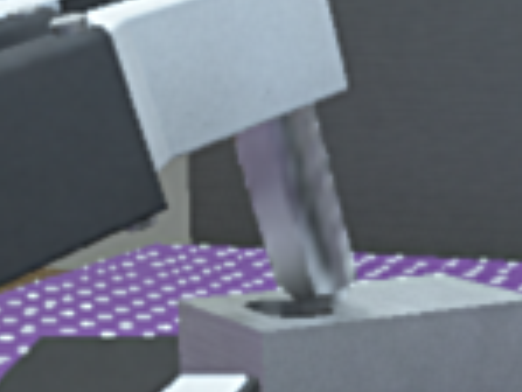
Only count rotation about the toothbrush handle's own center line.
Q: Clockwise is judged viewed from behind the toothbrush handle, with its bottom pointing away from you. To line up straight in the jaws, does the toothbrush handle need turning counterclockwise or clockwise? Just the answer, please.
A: clockwise
